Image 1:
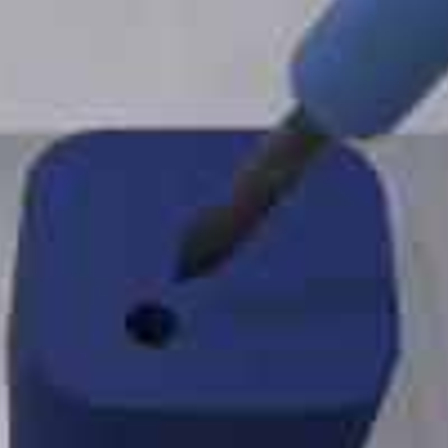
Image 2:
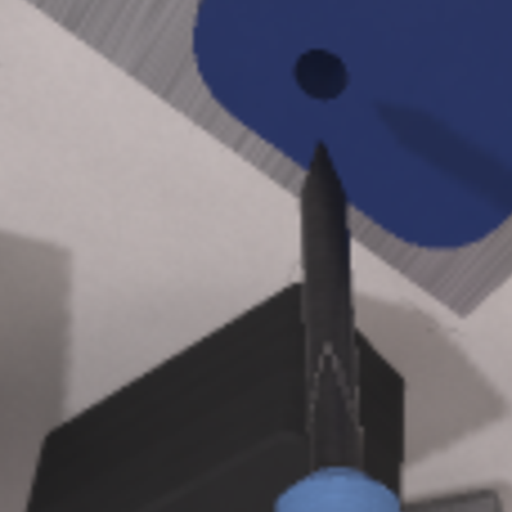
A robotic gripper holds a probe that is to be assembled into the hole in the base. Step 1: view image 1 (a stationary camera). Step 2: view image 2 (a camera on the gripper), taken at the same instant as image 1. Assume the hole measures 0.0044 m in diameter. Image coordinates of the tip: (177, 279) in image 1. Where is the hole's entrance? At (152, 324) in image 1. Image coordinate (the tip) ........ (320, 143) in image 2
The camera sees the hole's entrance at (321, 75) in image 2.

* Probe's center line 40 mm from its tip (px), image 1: (388, 38)
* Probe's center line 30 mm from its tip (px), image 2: (336, 463)
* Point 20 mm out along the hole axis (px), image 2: (306, 217)
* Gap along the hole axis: 8.1 mm
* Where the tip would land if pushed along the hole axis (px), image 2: (326, 89)
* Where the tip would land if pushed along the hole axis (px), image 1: (165, 332)
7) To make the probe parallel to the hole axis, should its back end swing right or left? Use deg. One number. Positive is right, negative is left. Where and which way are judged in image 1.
-14.3
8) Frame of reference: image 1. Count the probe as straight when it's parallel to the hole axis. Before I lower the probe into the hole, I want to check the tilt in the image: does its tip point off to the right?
No
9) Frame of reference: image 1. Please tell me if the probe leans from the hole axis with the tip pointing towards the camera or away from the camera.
Away
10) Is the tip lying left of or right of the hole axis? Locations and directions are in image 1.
Right
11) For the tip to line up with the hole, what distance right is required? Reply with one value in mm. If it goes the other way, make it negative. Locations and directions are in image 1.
-1.2
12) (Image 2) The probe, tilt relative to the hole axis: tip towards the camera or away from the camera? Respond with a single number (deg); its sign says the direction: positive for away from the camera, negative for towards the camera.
-13.8
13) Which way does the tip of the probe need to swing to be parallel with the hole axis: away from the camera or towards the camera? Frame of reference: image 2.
Away
